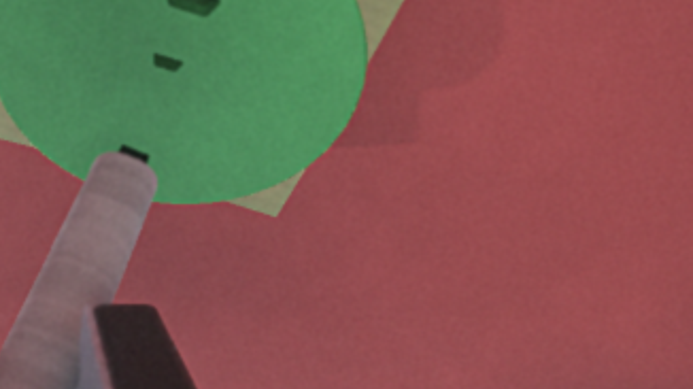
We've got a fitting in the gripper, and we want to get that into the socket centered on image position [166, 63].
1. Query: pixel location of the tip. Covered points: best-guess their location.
[134, 154]

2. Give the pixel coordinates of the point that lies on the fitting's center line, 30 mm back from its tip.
[63, 313]

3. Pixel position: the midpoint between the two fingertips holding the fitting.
[10, 368]

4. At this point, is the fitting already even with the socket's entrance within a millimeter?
no

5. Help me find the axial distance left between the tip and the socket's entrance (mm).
14 mm

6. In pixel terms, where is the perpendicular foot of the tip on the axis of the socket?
[166, 125]

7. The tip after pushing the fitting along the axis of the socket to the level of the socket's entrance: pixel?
[138, 91]

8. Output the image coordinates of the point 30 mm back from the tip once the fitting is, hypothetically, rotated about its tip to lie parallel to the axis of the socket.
[119, 334]

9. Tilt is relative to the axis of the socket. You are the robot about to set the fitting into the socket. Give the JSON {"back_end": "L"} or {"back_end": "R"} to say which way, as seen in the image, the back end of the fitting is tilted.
{"back_end": "L"}

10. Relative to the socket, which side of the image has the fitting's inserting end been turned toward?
Right

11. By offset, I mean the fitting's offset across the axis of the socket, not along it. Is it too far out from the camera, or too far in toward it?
Too far out from the camera, 5 mm.

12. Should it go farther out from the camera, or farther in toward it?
Farther in toward the camera, 5 mm.

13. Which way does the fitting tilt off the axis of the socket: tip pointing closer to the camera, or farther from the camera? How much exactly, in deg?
farther, 4°

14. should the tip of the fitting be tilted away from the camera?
no
